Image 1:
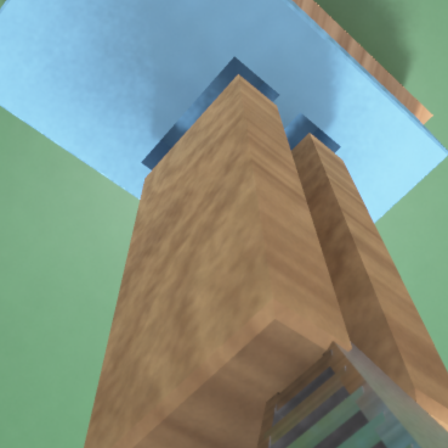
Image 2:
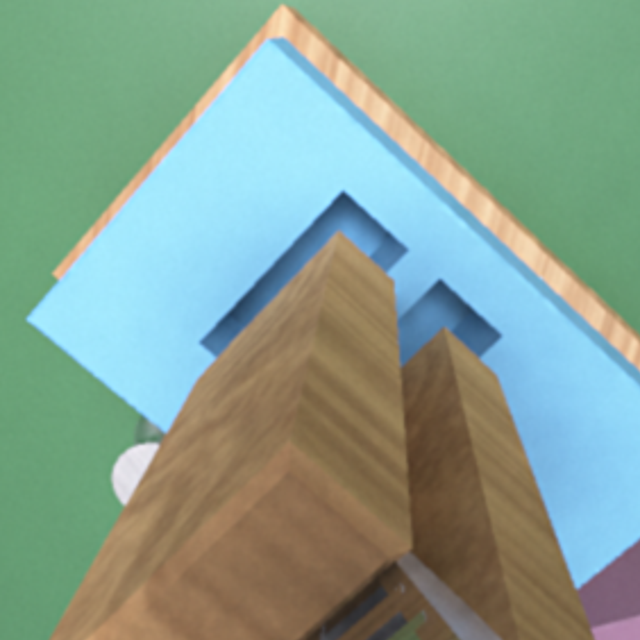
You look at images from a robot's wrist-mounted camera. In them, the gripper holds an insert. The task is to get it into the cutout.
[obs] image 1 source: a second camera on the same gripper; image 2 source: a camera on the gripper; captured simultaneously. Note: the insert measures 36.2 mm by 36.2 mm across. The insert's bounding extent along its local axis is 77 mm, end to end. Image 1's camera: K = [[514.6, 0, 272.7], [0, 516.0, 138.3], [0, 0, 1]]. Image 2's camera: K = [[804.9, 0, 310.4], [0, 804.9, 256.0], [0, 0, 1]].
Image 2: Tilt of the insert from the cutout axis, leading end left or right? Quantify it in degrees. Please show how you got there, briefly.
Leading end at (345, 373)
30 mm back along its center line: (335, 458)
If it were straight, that would be at (340, 465)
The difference has a component of 5.3 px left
At about 7.36 px/mm, that's 5.3 / 7.36 = 0.7 mm
Its back end leans asin(0.7 / 30) = 1° that way, so its leading end points right
Final answer: 1° right
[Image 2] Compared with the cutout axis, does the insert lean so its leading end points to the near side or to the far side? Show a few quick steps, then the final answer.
If it were straight, the insert would be seen about 24° from end-on
It's seen about 22° from end-on
Its back end leans 24 - 22 = 2° to the near side, so its leading end points to the far side
Final answer: Far side
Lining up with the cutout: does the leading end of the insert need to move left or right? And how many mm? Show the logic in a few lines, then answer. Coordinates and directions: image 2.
Leading end at (345, 373), cutout at (348, 339)
Gap along the axis ≈ 11.3 mm
Pushed straight in, it lands at (346, 348)
Its miss has a component of 2.3 px left
Scale that way ≈ 5.41 px/mm
Offset = 2.3 / 5.41 = 0.4 mm
Final answer: 0.4 mm right
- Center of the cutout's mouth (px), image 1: (242, 154)
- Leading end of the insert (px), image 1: (245, 166)
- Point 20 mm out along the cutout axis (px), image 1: (244, 189)
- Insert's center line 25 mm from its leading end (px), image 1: (252, 222)
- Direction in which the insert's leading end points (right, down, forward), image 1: [-0.11, -0.43, 0.90]
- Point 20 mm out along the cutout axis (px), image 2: (347, 385)
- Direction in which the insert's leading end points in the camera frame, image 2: [0.08, -0.24, 0.97]
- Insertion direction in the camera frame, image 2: [0.06, -0.27, 0.96]
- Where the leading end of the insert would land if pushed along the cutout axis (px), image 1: (243, 148)
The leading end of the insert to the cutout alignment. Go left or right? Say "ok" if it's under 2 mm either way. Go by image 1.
ok
